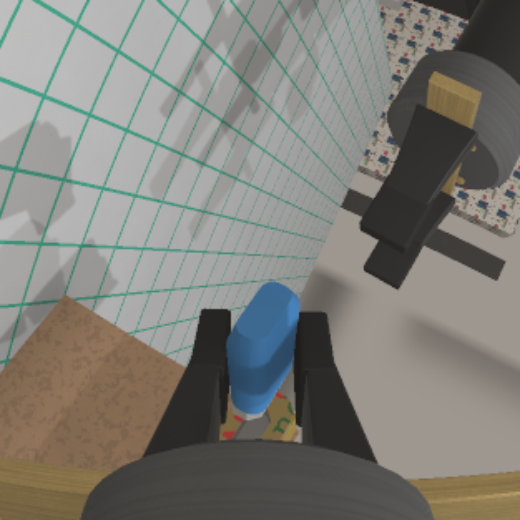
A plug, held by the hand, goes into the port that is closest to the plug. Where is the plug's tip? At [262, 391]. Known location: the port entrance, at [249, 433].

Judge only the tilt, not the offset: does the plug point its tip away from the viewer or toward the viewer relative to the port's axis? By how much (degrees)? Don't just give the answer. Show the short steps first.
If it were straight, the plug would be seen about 21° from end-on
It's seen about 25° from end-on
Its tail end leans 25 - 21 = 4° away from the viewer, so its tip points toward the viewer
So: toward, 4°
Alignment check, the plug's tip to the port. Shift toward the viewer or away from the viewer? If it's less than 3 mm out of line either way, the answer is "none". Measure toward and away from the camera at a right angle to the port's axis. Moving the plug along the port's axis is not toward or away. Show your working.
Tip at [262, 391], port at [249, 433]
Gap along the axis ≈ 27.2 mm
Pushed straight in, it lands at [260, 418]
Its miss has a component of 15.6 px away from the viewer
Scale that way ≈ 2.62 px/mm
Offset = 15.6 / 2.62 = 6.0 mm
So: toward
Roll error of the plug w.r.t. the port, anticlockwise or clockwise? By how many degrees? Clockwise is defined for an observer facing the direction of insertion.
anticlockwise, 1°
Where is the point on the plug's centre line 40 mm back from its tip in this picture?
[264, 321]
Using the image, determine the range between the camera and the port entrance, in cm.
18.3 cm
